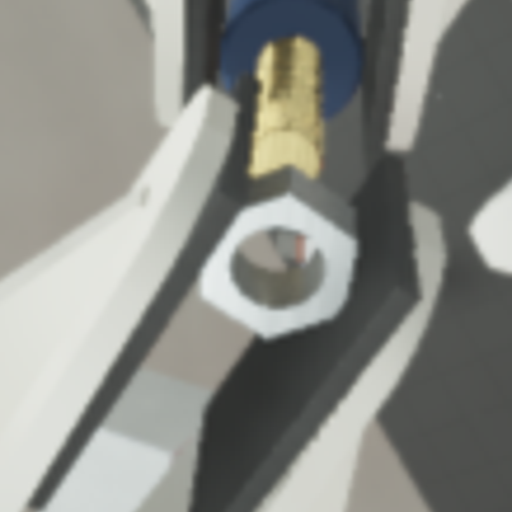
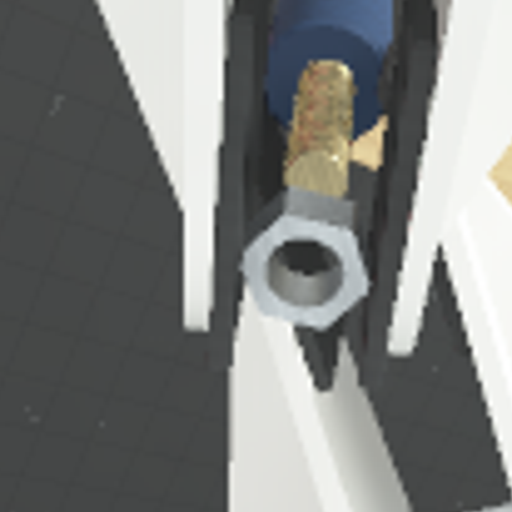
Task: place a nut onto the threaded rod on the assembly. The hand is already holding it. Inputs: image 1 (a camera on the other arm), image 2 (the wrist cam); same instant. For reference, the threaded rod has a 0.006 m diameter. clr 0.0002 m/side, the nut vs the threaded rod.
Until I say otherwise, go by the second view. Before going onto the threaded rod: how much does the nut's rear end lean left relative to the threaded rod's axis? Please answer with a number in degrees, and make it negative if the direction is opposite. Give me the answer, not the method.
0
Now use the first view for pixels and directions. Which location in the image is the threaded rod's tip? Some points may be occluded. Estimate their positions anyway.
(284, 163)
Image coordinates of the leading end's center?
(280, 231)
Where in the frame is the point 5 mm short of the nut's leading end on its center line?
(277, 268)
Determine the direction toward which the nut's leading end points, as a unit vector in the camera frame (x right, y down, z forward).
[0.00, -0.47, 0.88]
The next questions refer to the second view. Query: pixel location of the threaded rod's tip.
(315, 180)
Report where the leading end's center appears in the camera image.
(308, 241)
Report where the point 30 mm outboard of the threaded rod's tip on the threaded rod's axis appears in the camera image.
(292, 373)
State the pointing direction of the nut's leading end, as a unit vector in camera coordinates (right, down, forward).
[0.02, -0.62, 0.78]
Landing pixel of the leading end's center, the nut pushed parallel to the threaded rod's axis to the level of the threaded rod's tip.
(315, 181)
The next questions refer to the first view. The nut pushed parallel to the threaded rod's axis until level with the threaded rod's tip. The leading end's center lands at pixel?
(285, 162)
